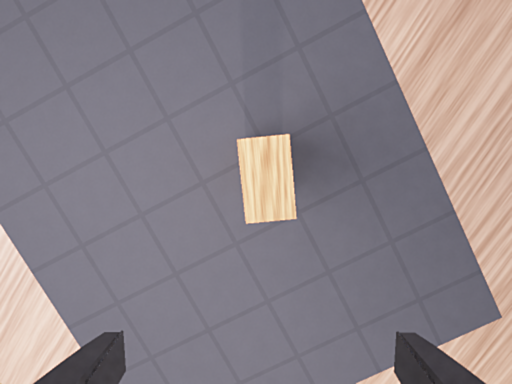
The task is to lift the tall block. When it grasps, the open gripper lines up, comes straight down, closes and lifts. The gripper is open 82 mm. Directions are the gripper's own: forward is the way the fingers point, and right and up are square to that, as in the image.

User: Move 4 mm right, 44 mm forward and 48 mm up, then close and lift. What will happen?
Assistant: It's held firmly, and lifts cleanly.

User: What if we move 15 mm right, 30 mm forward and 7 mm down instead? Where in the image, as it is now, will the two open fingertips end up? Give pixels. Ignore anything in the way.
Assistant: (193, 319) and (402, 320)

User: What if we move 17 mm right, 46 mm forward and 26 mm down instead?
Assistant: (204, 341) and (388, 341)

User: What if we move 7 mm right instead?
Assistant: (147, 350) and (417, 351)

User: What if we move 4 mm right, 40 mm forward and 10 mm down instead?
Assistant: (171, 315) and (366, 316)

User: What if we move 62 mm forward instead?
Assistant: (174, 272) and (344, 272)

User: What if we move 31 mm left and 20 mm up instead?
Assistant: (16, 290) and (292, 290)

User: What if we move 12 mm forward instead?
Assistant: (138, 328) and (380, 329)
